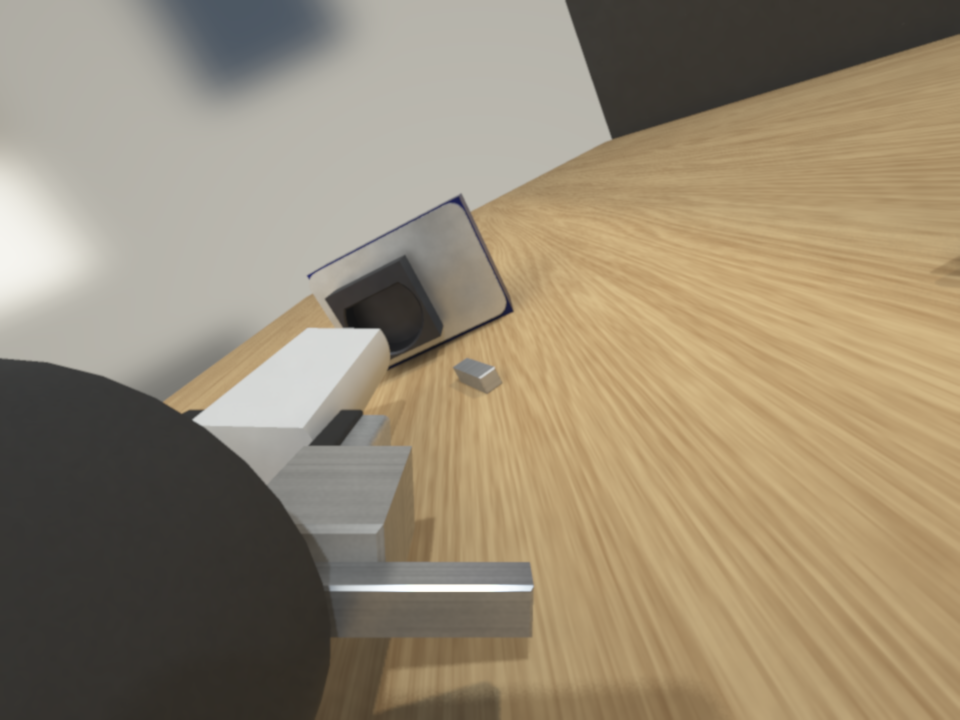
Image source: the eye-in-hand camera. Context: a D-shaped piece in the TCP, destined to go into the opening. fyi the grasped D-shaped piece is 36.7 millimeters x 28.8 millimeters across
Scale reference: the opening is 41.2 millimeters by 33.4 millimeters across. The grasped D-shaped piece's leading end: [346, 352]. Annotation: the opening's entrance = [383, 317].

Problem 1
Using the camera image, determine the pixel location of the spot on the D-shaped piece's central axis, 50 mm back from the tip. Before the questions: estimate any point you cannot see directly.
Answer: [295, 410]

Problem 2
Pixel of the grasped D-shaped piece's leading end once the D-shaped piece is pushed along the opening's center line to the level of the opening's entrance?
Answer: [375, 313]

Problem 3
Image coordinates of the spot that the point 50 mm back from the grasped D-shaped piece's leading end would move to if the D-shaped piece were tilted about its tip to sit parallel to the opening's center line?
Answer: [302, 410]

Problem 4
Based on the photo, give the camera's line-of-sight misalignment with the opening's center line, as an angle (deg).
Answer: 20.9°

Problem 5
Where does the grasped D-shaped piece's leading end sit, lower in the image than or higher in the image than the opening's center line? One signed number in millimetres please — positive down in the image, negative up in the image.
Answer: -2

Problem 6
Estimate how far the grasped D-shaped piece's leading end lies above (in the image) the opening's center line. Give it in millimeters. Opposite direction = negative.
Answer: 2

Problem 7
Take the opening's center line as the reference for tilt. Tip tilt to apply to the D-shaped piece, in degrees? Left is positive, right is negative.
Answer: +2.4°

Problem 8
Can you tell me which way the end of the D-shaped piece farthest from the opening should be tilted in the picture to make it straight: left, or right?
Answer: Right

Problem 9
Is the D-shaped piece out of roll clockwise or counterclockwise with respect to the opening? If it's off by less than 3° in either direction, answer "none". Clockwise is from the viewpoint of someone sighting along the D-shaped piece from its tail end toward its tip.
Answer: clockwise

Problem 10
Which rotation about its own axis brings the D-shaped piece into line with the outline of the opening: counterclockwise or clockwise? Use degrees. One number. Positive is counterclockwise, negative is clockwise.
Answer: 26.0

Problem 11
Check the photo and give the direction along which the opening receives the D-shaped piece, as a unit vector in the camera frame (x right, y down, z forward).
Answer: [0.00, -0.38, 0.92]

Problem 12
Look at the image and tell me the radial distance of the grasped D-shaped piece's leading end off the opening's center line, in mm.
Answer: 5 mm
